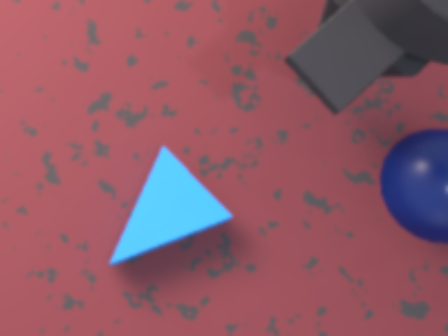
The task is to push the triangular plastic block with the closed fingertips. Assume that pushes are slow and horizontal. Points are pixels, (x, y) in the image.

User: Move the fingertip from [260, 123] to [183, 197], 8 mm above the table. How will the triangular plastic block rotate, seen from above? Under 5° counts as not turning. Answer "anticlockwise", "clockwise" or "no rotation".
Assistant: no rotation
